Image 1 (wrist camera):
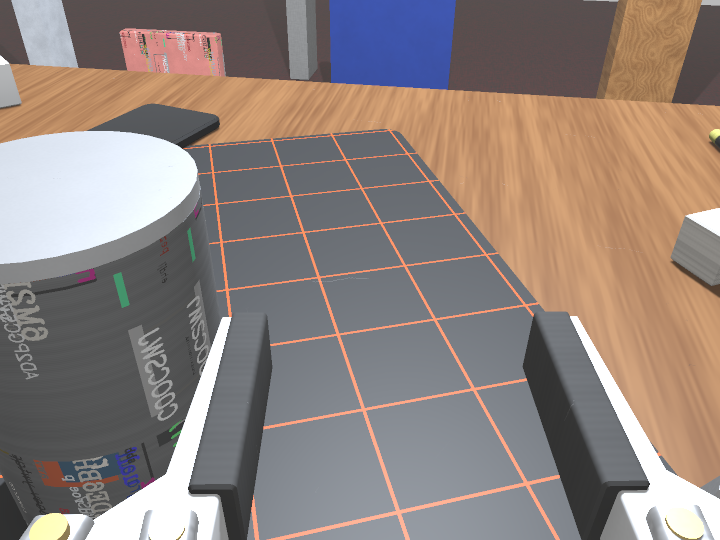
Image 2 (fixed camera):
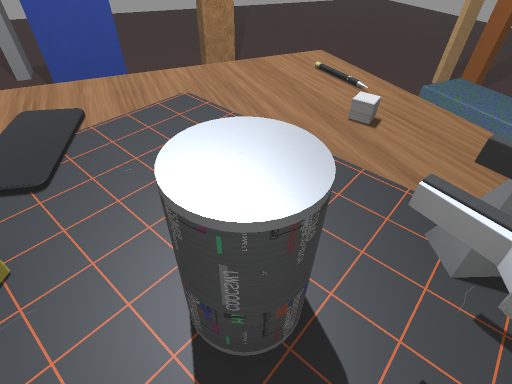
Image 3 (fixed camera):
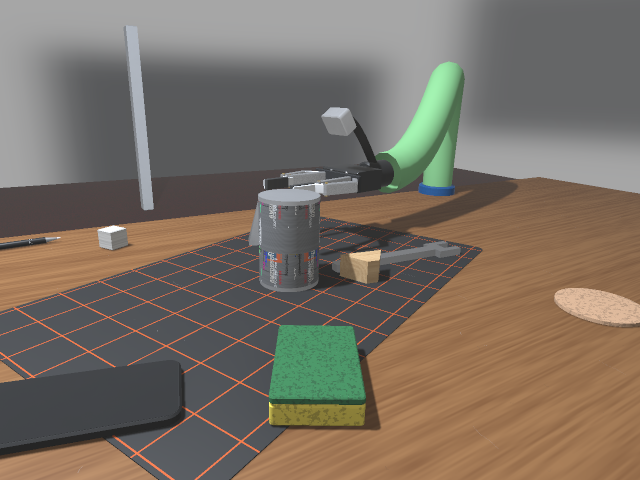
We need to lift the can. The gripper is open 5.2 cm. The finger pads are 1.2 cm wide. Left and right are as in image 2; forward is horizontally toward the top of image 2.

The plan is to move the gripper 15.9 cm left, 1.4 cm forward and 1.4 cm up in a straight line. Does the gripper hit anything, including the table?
Yes
